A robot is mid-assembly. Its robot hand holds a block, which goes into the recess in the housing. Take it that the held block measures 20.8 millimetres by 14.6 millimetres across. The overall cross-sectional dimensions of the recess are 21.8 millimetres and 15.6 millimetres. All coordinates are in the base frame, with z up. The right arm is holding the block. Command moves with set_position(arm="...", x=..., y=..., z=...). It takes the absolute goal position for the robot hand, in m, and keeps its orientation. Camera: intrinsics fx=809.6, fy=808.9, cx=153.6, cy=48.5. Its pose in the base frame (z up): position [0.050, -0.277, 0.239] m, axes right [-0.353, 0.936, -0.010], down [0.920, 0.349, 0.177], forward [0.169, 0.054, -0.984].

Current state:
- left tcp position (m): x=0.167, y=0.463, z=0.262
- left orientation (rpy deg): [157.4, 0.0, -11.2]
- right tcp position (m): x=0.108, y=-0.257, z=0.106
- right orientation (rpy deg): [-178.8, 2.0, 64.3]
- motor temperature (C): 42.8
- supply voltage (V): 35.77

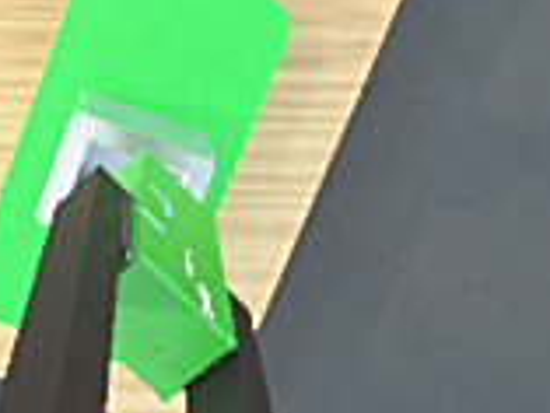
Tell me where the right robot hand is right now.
x=0.108, y=-0.257, z=0.106

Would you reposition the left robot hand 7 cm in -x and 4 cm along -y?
set_position(arm="left", x=0.097, y=0.423, z=0.262)
